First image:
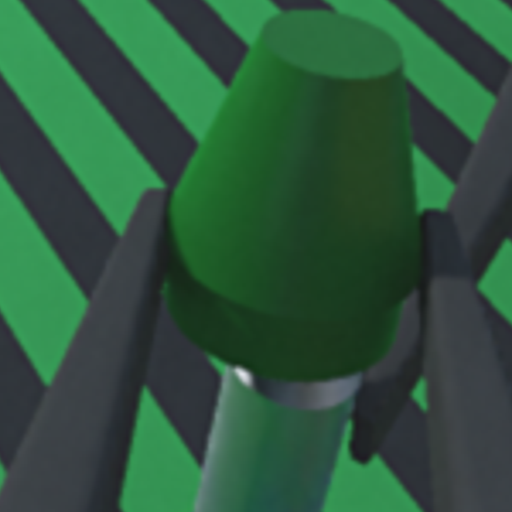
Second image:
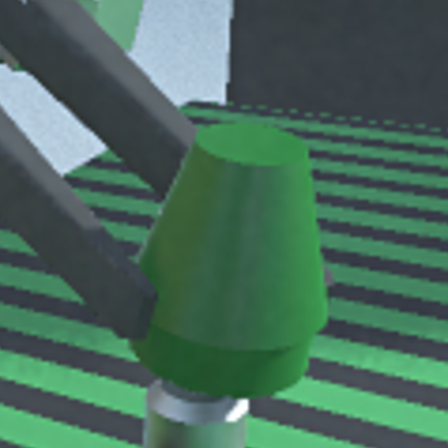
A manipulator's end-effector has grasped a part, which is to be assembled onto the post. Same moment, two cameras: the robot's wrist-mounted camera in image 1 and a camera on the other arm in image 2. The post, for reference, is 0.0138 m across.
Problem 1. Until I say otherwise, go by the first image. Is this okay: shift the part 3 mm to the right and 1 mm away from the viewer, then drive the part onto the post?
No. Swing the part's rear end 2.2° to the right and 7.0° toward the viewer, pivoting on its lower end. Then make that move, and slide it straight on.
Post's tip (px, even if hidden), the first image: [300, 343]
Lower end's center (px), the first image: [280, 305]
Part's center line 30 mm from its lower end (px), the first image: [331, 44]
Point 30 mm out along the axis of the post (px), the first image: [359, 112]
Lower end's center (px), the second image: [216, 348]
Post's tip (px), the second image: [197, 385]
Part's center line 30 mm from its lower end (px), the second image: [250, 144]
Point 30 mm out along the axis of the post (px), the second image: [208, 176]
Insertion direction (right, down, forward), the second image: [0.04, 0.93, 0.36]
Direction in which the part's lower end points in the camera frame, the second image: [-0.02, 0.89, 0.46]
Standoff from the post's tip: 5 mm
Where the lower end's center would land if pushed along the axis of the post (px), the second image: [214, 380]
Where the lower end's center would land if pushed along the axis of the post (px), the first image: [271, 341]
